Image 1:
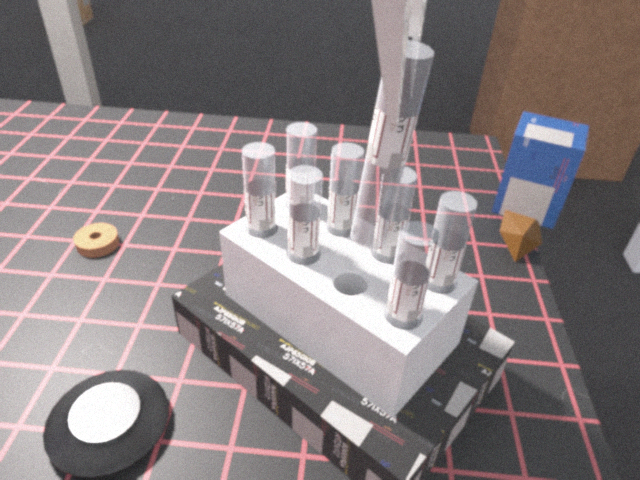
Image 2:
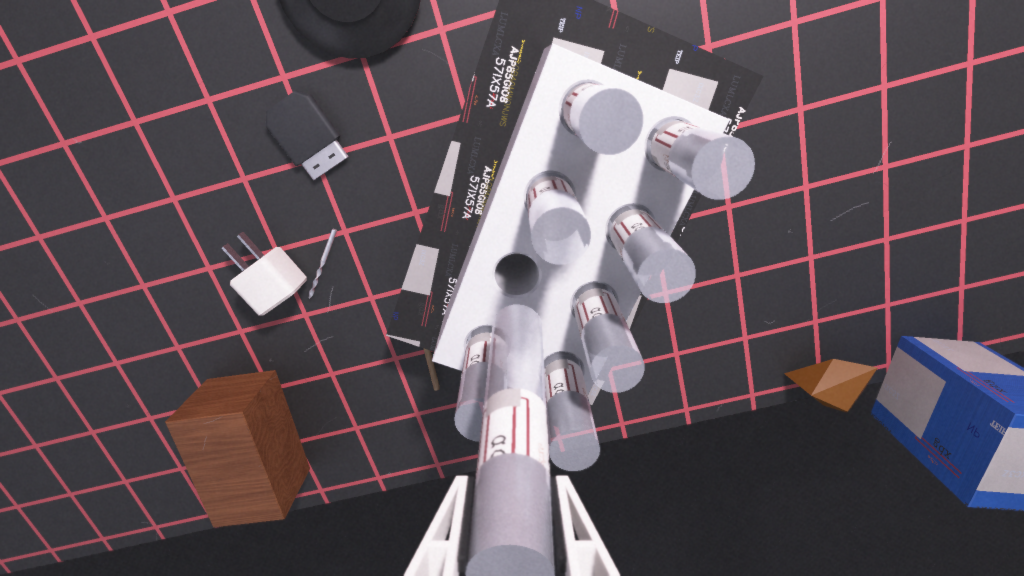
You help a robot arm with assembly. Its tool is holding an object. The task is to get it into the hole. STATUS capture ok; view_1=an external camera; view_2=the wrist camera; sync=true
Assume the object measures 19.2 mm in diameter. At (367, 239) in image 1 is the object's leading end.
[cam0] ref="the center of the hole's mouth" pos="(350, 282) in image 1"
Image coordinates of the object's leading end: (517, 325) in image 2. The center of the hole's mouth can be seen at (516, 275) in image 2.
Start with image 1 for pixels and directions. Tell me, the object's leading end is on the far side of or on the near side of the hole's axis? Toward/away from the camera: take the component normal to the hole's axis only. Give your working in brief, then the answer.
Image 1: leading end at (367, 239), hole at (350, 282)
Image 2: leading end at (517, 325), hole at (516, 275)
Let g be the gap along the axis, d the offset away from image 1's camera, and s the offset to the right in image 1
s ≈ 7.0 mm
In image 1 it looks 24.6 mm out along the axis: 0.73 g + 0.69 d - 0.01 s = 24.6
In image 2 it looks -0.2 mm across the axis (right is positive): 0.98 d + 0.19 s = -0.2
Solving: g = 35.3 mm, d = -1.6 mm
Answer: near side

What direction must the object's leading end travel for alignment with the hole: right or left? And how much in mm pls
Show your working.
Leading end at (367, 239), hole at (350, 282)
Gap along the axis ≈ 35.5 mm
Pushed straight in, it lands at (362, 286)
Its miss has a component of 12.0 px right
Scale that way ≈ 1.7 px/mm
Offset = 12.0 / 1.7 = 7.1 mm
Answer: 7.1 mm left

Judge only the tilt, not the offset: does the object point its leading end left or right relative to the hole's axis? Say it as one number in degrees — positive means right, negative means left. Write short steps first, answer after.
Leading end at (367, 239)
50 mm back along its center line: (385, 162)
If it were straight, that would be at (377, 159)
The difference has a component of 7.8 px right
At about 2.08 px/mm, that's 7.8 / 2.08 = 3.8 mm
Its rear end leans asin(3.8 / 50) = 4° that way, so its leading end points left
Answer: -4

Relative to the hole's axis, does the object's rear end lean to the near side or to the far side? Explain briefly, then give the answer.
Leading end at (367, 239)
50 mm back along its center line: (385, 162)
If it were straight, that would be at (377, 159)
The difference has a component of 2.1 px to the near side
At about 1.05 px/mm, that's 2.1 / 1.05 = 2.0 mm
Its rear end leans asin(2.0 / 50) = 2° that way, so its leading end points to the far side
Answer: near side
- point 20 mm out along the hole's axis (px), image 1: (352, 257)
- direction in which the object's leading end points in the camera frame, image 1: [-0.11, 0.74, 0.67]
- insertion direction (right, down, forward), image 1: [-0.04, 0.77, 0.63]
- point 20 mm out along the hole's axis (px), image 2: (517, 292)
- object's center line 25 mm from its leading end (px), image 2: (516, 361)
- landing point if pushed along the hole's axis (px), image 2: (516, 290)
